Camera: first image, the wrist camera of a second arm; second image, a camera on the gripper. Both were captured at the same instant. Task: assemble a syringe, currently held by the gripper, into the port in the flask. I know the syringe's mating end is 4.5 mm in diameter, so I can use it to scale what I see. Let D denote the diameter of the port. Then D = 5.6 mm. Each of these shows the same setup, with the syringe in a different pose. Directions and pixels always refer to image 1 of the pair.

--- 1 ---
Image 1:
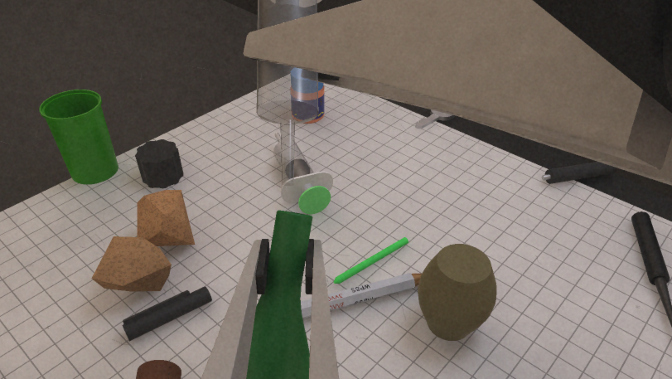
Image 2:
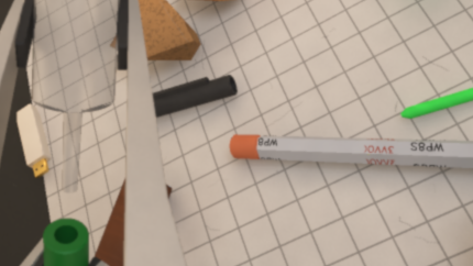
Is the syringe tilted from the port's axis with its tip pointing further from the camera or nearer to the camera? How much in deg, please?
14° nearer
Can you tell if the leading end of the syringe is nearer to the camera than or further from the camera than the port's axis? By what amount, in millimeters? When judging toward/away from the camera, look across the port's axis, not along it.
5 mm further
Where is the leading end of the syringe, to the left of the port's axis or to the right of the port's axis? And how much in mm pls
3 mm left
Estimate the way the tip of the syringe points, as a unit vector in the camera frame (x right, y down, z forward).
[0.02, 0.98, -0.20]

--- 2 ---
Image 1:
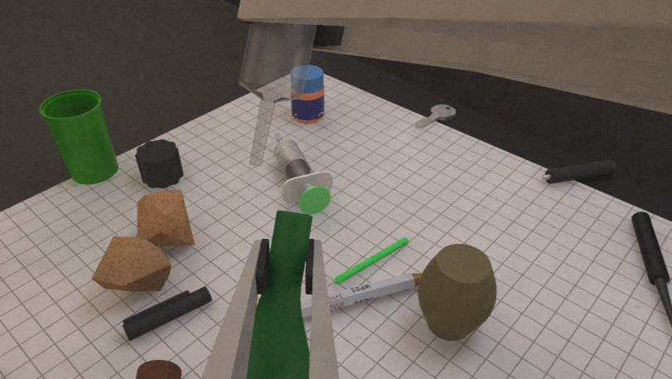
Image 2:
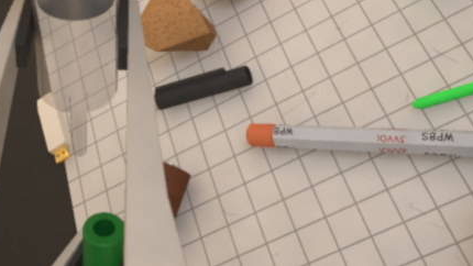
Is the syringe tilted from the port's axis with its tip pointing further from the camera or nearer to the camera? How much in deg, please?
3° further
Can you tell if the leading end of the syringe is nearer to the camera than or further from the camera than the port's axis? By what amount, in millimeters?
7 mm further
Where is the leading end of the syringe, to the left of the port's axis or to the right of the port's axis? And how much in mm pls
14 mm left
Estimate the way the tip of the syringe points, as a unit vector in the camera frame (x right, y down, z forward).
[-0.21, 0.97, 0.08]

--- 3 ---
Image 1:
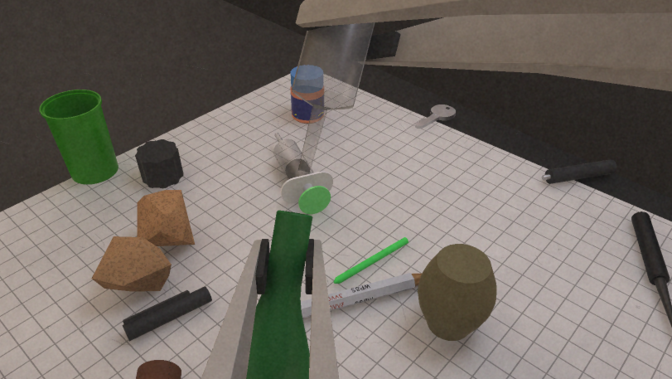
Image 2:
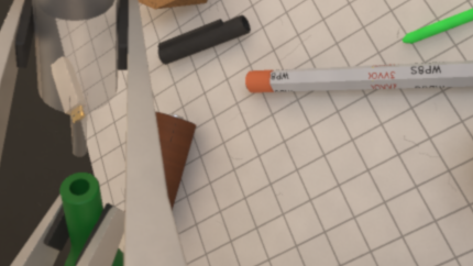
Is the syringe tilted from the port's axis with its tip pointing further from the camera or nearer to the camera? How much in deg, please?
4° nearer
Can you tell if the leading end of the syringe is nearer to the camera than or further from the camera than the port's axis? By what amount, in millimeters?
2 mm further
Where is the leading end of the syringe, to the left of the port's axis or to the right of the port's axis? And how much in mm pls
1 mm right
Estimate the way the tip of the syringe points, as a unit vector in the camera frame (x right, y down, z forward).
[-0.25, 0.97, -0.05]

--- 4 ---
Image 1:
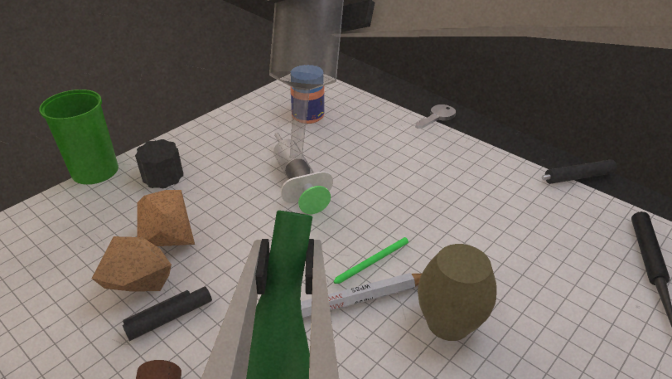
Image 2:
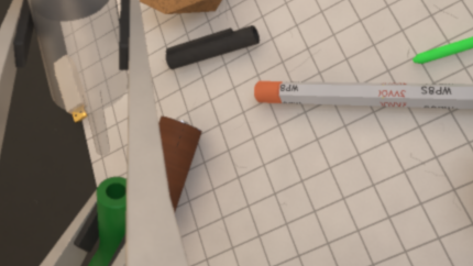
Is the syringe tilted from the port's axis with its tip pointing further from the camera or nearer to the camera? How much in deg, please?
4° further
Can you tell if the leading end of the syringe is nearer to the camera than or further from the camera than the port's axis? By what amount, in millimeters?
2 mm nearer
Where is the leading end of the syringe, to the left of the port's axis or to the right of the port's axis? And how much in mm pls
2 mm left
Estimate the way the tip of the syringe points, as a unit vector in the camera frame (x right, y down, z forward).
[-0.09, 0.99, 0.09]
